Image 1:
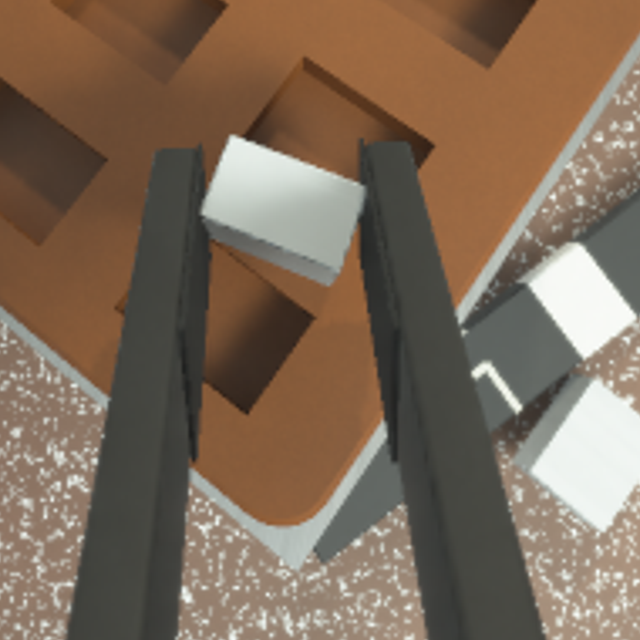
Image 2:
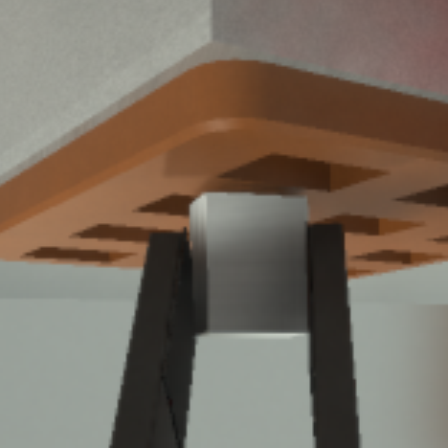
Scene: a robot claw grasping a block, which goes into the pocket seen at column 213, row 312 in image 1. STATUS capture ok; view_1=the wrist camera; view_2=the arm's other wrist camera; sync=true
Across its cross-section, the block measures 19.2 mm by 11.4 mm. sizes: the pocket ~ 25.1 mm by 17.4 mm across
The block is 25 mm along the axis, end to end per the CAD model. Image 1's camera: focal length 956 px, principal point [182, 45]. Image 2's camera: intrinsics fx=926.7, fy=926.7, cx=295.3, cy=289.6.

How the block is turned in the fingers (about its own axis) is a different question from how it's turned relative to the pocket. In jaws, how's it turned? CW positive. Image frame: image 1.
+23°
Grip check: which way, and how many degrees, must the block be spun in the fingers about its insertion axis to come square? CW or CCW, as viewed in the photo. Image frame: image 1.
CCW 23°
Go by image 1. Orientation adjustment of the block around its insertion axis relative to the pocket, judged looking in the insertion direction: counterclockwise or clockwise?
clockwise
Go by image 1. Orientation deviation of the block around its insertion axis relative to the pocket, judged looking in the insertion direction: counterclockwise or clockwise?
counterclockwise
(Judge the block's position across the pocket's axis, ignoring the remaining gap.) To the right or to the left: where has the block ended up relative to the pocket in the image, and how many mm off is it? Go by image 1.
To the right, 10.7 mm
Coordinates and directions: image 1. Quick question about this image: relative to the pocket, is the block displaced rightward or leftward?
It's displaced rightward.
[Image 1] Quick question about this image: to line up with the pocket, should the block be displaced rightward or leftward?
It should be displaced leftward.
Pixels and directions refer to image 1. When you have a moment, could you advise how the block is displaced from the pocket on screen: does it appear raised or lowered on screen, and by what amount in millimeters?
Raised, 12.6 mm
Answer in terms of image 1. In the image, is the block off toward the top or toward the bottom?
Top
